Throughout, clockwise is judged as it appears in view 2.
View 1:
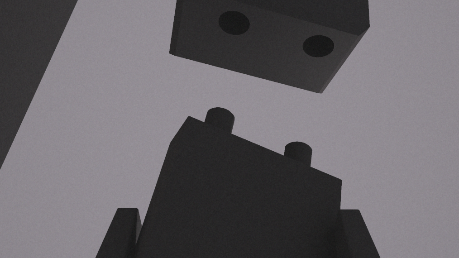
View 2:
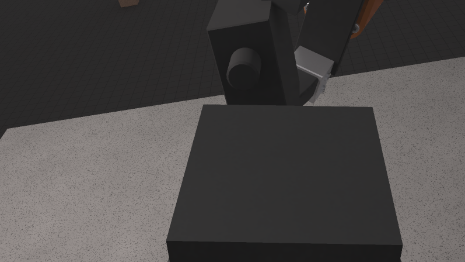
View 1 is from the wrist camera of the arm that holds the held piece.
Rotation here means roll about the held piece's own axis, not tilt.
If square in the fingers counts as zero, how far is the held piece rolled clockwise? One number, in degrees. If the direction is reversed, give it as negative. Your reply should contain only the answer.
-24.8
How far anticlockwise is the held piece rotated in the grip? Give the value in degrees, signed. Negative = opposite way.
+24.8
